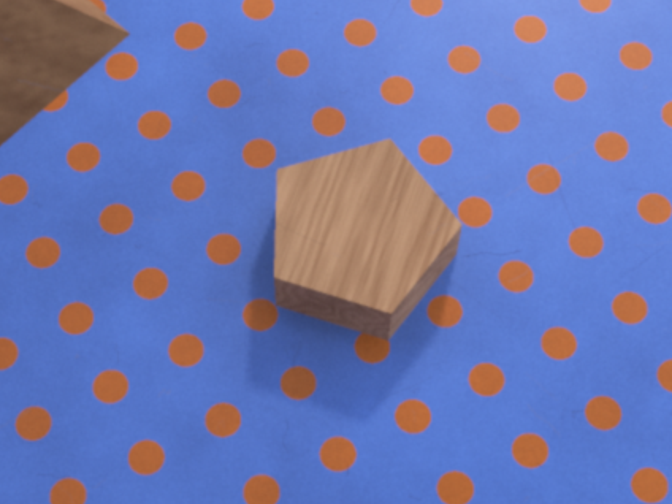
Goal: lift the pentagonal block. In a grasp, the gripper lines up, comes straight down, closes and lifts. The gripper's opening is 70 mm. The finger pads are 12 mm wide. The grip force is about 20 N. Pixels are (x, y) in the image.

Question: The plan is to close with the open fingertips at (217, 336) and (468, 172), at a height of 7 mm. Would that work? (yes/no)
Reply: yes
